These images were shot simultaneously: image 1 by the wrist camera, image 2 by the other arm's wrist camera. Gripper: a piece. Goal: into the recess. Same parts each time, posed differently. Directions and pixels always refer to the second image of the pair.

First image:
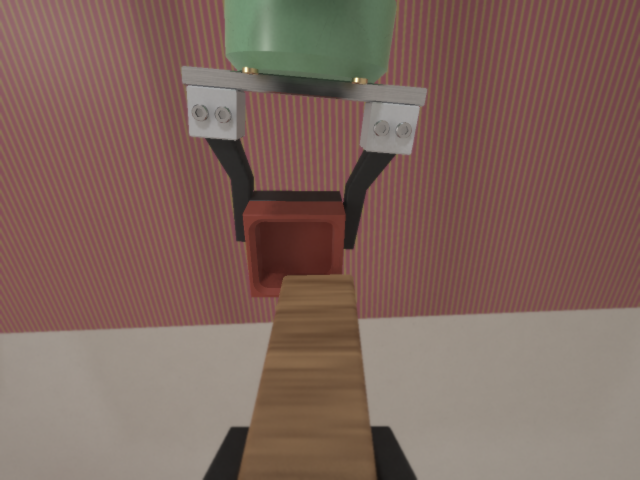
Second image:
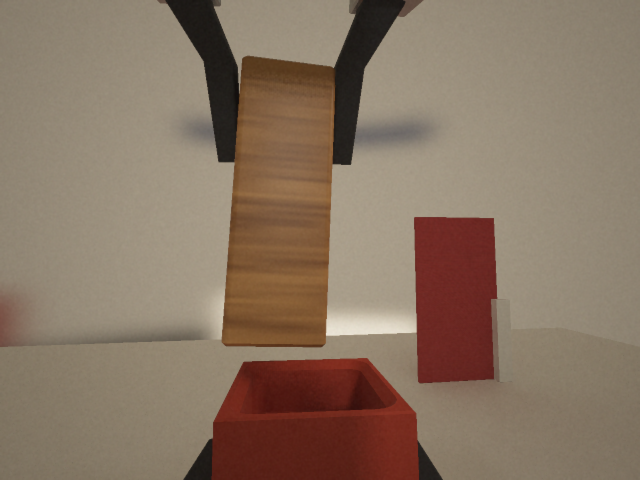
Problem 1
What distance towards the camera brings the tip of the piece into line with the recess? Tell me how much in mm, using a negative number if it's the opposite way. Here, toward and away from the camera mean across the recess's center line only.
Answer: 14

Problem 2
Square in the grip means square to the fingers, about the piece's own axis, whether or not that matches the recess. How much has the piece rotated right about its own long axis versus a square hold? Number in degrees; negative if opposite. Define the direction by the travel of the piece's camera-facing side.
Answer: 4

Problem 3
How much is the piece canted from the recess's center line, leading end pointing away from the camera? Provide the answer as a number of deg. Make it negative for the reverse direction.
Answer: 0

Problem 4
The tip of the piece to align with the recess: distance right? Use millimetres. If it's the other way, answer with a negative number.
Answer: 10

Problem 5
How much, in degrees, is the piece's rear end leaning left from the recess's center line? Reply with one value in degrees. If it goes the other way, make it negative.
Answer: -3
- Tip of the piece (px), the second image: [273, 336]
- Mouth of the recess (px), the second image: [310, 380]
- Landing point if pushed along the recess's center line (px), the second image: [273, 364]
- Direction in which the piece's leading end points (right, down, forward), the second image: [-0.04, 0.99, -0.12]

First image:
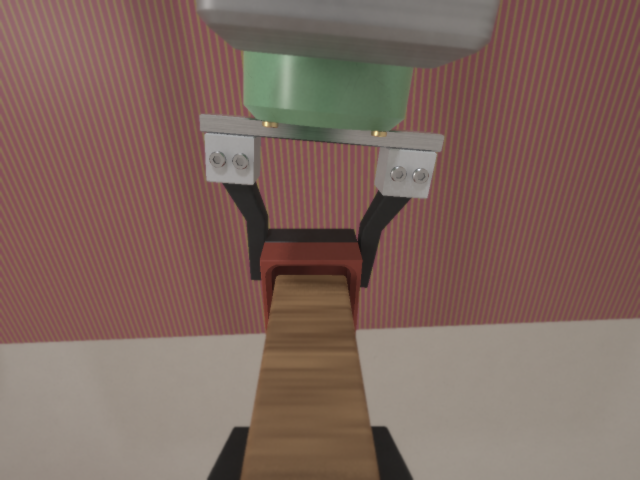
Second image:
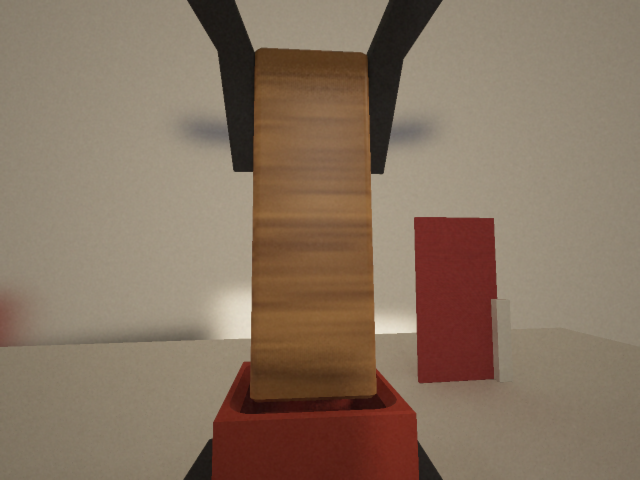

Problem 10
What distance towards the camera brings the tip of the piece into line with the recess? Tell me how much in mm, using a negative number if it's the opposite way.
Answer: 0

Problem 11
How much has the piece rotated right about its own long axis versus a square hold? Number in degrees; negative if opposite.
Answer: 0

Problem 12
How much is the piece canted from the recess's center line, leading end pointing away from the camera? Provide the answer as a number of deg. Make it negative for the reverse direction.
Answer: 0

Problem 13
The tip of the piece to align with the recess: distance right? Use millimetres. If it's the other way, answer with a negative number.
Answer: 0

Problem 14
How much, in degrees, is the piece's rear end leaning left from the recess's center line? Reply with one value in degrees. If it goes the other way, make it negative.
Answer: 0
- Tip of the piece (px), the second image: [310, 380]
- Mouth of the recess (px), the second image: [310, 380]
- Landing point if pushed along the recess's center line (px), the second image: [310, 380]
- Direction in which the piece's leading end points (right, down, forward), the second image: [0.01, 0.99, -0.11]

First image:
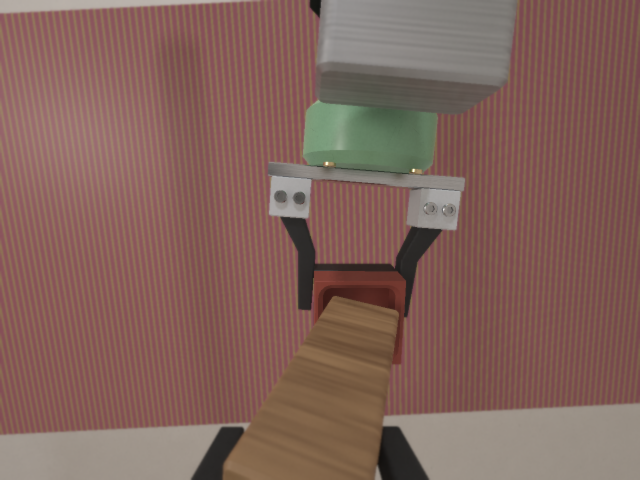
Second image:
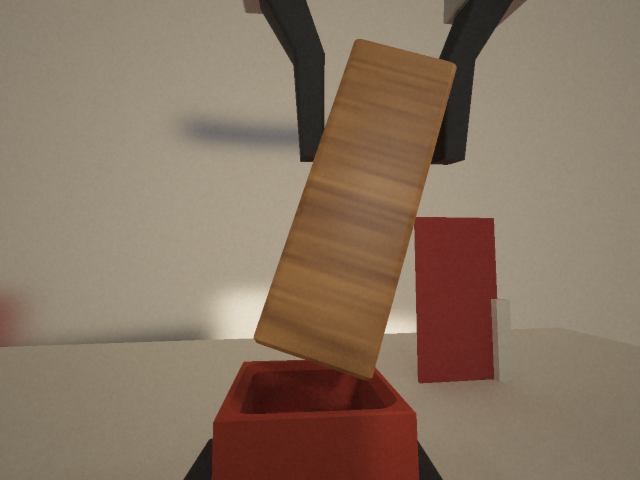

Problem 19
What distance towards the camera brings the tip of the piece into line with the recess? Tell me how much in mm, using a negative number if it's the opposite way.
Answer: 0

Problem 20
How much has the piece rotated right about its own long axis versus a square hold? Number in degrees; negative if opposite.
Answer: -6

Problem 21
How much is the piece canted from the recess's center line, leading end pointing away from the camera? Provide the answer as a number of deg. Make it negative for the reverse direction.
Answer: -4

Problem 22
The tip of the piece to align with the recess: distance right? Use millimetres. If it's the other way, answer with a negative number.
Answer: 0

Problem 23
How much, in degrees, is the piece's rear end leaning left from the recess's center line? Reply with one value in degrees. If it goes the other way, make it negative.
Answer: -18
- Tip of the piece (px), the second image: [312, 351]
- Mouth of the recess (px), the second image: [310, 380]
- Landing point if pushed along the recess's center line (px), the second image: [312, 380]
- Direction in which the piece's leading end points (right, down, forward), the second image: [-0.31, 0.94, -0.17]
